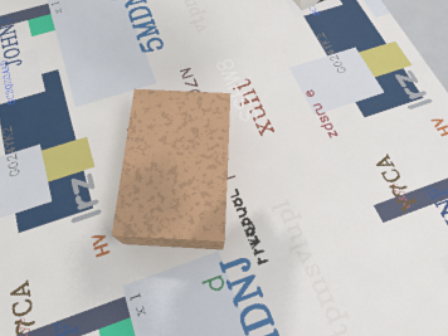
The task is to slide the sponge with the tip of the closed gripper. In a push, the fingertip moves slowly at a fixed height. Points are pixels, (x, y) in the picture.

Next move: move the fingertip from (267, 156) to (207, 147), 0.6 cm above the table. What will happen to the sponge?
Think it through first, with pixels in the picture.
In the picture, it goes mostly left.
The center of mass is at (177, 167). Projected to the push's height, it's at (178, 172).
The push's line passes above the center of mass.
Pushing left, above the center of mass, turns it counterclockwise.
Answer: It slides, and turns counterclockwise by about 25° (seen from above).
